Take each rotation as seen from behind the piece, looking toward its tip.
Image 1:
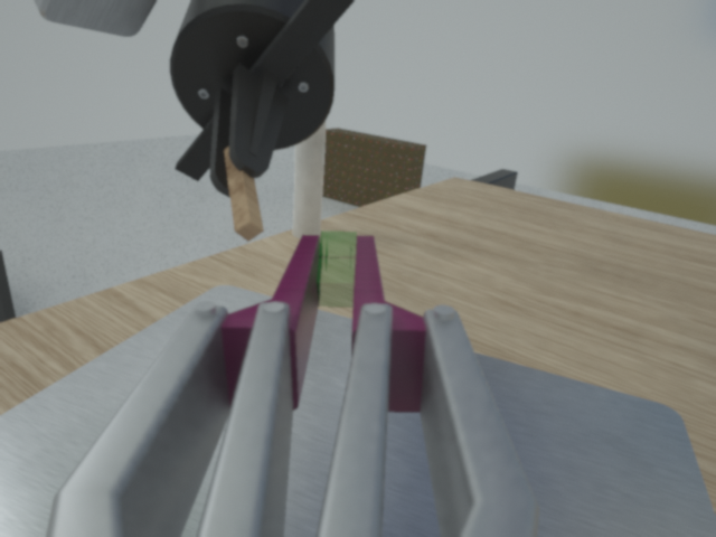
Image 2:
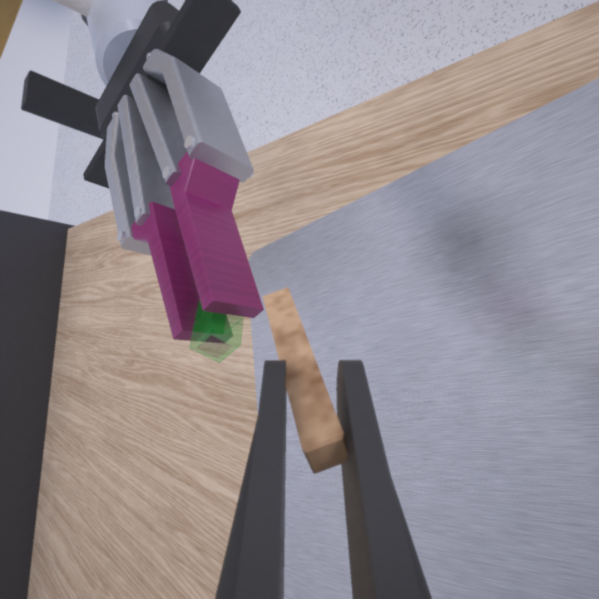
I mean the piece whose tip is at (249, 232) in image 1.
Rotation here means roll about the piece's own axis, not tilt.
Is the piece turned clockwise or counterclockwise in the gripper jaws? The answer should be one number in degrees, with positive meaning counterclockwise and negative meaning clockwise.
17
